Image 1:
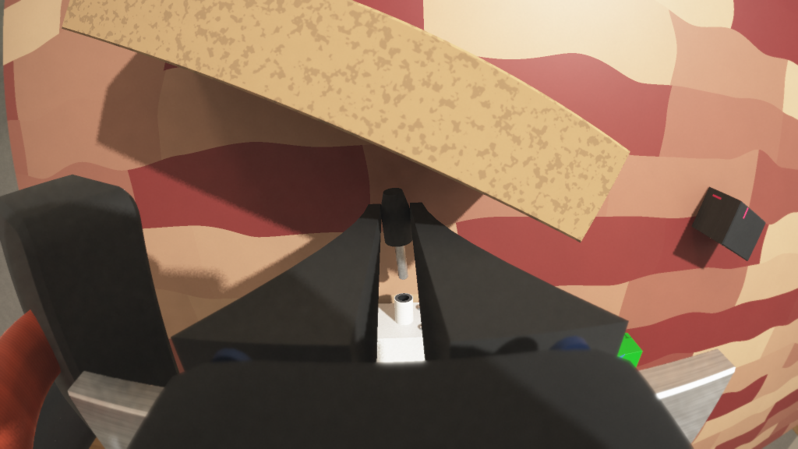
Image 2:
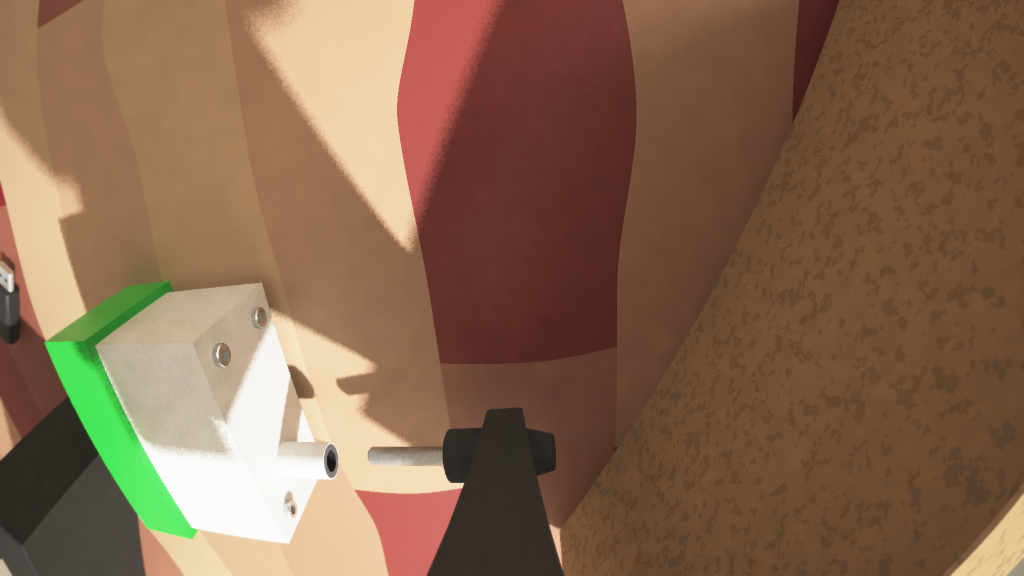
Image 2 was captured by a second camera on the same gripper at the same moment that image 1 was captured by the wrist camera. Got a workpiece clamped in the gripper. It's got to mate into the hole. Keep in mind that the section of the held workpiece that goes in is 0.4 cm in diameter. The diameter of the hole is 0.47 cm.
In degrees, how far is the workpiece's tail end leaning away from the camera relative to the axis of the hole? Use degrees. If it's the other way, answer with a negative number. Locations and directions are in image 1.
-6

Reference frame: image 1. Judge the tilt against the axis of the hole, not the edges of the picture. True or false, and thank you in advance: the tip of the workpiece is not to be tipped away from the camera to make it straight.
True

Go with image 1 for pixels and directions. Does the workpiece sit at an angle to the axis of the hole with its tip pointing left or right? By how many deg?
right, 5°

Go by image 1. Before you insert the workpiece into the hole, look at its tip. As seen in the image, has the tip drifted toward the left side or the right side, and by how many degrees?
The right side, 5 degrees

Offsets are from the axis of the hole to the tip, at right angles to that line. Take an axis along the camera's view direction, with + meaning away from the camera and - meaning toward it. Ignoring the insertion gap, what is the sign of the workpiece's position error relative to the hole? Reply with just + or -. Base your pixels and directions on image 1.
+

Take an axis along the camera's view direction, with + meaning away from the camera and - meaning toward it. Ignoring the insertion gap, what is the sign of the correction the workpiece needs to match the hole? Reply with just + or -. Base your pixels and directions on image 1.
-
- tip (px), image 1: (403, 277)
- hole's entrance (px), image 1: (403, 297)
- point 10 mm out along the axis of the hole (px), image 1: (402, 276)
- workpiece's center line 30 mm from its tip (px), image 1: (395, 211)
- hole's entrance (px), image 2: (331, 461)
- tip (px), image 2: (370, 455)
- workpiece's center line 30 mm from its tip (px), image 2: (511, 454)
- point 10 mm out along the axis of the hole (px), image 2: (375, 462)
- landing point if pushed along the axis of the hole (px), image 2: (334, 455)
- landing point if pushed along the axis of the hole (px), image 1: (404, 295)

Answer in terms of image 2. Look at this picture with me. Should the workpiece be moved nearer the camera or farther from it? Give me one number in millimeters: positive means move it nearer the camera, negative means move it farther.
+1.8 mm

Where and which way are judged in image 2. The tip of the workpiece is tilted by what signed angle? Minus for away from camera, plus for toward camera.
-8°
